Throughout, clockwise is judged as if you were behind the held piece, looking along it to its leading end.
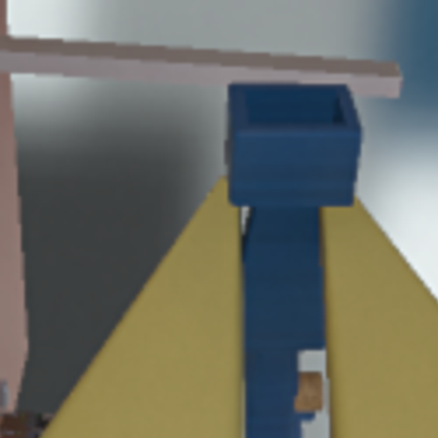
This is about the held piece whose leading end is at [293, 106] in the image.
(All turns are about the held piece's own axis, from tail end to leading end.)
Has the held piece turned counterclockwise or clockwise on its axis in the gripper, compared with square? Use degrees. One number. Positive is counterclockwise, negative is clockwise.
-4.5
